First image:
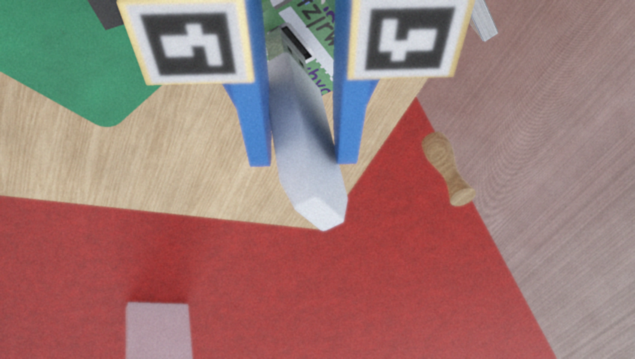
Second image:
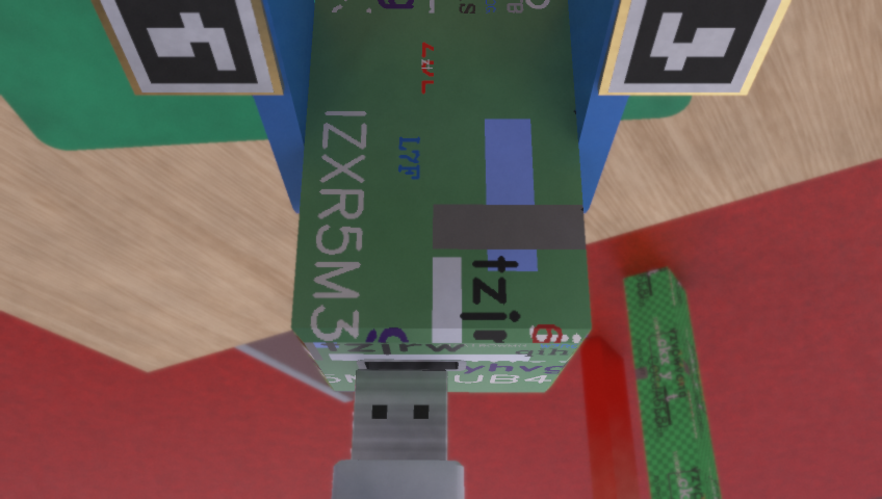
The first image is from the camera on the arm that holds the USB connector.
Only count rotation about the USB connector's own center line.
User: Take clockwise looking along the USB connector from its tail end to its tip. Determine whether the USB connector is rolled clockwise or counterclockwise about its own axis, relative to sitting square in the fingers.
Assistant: Counterclockwise

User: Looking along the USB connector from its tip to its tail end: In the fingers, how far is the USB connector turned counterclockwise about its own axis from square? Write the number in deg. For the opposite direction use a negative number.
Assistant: -31

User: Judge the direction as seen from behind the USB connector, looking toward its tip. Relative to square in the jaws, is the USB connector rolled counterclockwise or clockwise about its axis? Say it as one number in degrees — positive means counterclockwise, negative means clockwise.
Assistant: +31
